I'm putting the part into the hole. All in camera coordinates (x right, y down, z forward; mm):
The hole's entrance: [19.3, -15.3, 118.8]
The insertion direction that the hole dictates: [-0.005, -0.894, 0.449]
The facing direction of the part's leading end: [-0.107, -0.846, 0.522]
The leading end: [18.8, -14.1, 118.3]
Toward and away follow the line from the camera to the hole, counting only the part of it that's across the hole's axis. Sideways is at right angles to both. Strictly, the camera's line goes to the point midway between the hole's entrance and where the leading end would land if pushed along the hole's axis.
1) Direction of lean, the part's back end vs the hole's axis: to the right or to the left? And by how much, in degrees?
right, 7°

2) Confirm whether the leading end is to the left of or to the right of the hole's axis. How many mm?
left, 0.6 mm

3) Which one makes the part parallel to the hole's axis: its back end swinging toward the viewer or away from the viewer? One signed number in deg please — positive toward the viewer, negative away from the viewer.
-4
